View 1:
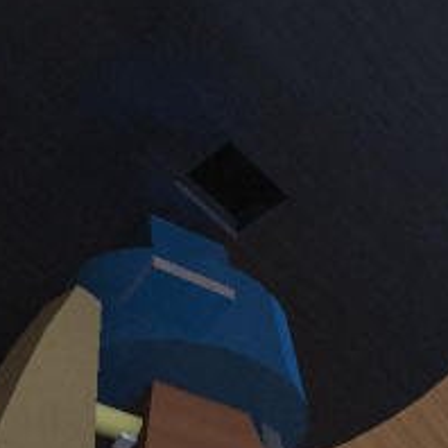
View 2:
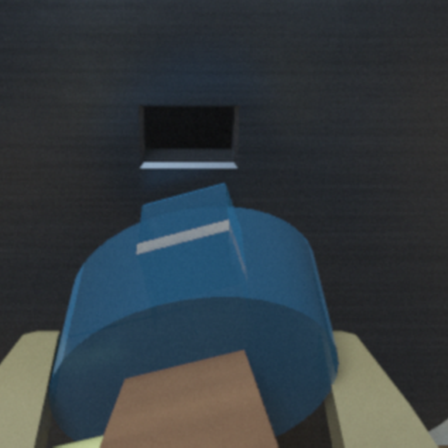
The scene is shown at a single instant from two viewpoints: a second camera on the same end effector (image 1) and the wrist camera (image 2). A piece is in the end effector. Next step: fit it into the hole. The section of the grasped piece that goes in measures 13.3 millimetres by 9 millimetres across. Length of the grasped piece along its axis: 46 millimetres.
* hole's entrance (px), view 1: [233, 192]
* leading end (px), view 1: [172, 250]
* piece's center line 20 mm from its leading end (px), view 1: [182, 342]
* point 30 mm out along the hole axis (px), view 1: [264, 332]
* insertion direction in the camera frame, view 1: [-0.07, -0.47, 0.88]
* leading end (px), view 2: [192, 216]
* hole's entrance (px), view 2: [188, 137]
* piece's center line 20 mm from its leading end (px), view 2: [192, 307]
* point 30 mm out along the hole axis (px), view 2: [188, 263]
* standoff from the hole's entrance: 2.2 mm
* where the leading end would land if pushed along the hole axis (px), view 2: [192, 208]
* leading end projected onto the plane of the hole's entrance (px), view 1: [171, 241]
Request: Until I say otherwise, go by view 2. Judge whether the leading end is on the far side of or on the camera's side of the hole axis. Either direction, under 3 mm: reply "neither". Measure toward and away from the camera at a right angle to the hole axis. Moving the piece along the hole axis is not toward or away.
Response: far side
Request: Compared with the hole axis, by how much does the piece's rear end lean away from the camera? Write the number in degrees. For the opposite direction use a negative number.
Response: 0
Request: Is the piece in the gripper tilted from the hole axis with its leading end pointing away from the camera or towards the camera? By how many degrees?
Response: 0°
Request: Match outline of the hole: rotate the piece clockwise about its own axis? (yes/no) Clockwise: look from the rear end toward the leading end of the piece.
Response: yes
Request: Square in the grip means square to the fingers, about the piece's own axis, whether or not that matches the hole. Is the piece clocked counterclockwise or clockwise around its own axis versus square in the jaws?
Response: counterclockwise
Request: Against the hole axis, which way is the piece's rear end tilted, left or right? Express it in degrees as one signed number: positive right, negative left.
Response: 0
